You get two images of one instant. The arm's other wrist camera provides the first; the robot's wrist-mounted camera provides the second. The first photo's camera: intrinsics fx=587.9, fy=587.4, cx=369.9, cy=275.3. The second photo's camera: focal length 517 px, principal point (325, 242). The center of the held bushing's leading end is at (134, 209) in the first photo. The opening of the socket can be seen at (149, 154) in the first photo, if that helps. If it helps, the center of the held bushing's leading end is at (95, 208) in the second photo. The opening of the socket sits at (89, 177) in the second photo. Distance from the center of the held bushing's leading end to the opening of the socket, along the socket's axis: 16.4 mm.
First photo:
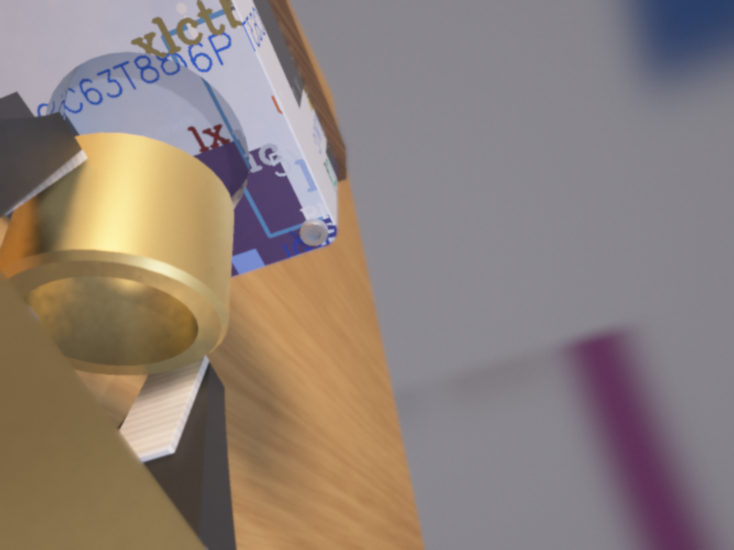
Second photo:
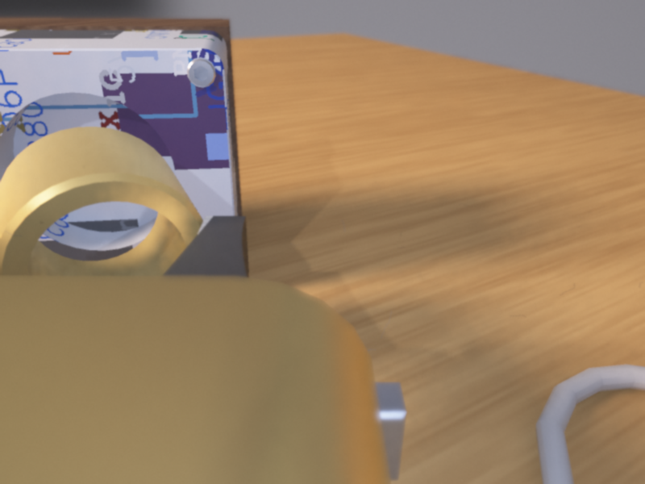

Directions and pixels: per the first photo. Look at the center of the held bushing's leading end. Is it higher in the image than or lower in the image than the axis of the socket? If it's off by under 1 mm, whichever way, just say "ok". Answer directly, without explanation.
Lower
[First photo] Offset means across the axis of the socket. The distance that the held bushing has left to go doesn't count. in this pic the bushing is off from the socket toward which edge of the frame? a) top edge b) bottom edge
b
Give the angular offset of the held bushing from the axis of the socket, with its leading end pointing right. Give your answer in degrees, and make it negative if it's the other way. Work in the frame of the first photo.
-3
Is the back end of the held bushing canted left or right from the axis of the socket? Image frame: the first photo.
Right
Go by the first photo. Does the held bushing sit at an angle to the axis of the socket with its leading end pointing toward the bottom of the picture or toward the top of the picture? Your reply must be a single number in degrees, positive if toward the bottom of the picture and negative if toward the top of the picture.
-19
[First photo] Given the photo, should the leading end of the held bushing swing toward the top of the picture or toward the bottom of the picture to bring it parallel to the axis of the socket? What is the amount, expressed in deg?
Down, 19°
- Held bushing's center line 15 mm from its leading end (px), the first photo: (123, 267)
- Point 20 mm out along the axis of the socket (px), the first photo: (122, 194)
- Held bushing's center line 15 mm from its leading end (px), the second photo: (104, 237)
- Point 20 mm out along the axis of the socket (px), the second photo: (68, 209)
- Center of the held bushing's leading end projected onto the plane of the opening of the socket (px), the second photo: (110, 182)
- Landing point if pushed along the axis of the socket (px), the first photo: (155, 175)
